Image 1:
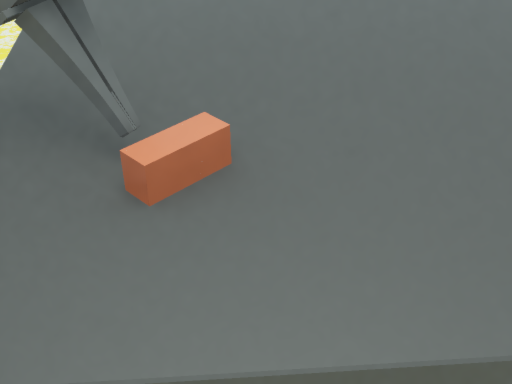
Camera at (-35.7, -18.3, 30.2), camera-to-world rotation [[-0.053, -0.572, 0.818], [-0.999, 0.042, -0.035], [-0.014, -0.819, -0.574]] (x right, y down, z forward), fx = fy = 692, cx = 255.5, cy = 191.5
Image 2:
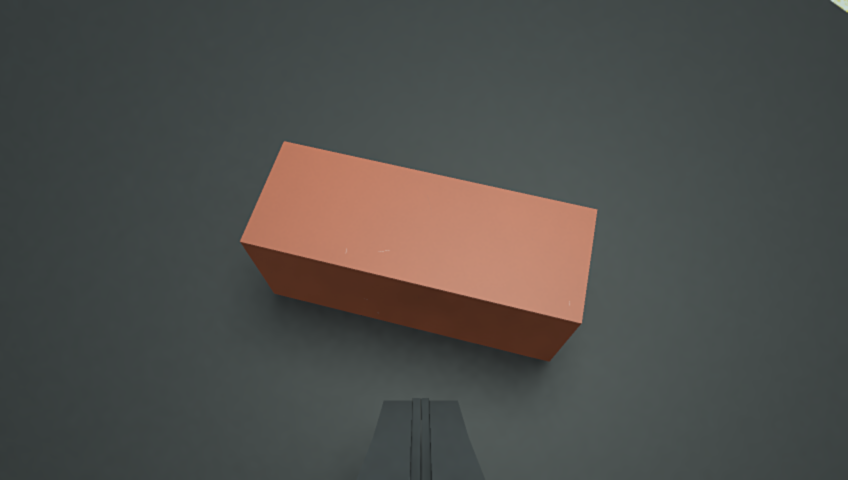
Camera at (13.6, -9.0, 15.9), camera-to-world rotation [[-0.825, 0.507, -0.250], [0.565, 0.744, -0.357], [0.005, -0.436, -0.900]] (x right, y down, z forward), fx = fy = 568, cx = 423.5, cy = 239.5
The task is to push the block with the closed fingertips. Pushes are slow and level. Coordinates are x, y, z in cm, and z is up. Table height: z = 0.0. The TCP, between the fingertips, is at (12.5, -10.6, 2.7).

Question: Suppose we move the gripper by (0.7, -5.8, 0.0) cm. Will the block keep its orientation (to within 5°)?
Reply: No.

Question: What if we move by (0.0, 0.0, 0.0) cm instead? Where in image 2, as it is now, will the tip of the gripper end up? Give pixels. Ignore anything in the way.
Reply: (420, 419)

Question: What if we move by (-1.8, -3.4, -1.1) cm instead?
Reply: (403, 279)

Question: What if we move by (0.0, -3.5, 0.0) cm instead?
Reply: (340, 298)

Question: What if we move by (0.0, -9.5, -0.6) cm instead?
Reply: (238, 146)

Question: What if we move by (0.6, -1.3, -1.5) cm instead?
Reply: (371, 400)
